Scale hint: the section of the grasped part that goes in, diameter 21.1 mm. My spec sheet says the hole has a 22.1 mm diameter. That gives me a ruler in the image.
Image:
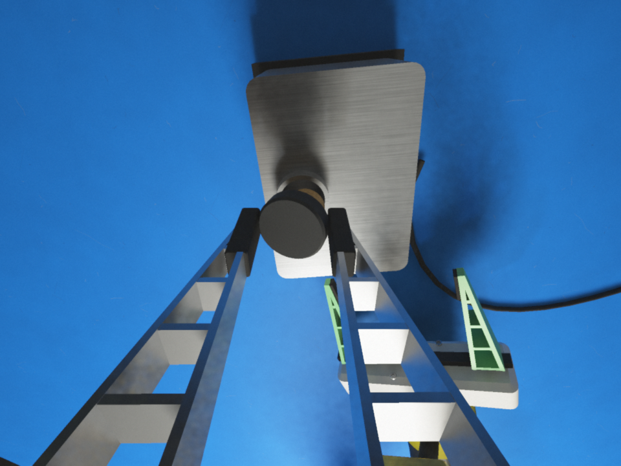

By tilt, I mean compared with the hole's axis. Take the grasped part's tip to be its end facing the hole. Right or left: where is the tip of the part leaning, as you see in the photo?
right
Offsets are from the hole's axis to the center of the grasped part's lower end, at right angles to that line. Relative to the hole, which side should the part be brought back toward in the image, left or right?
Left
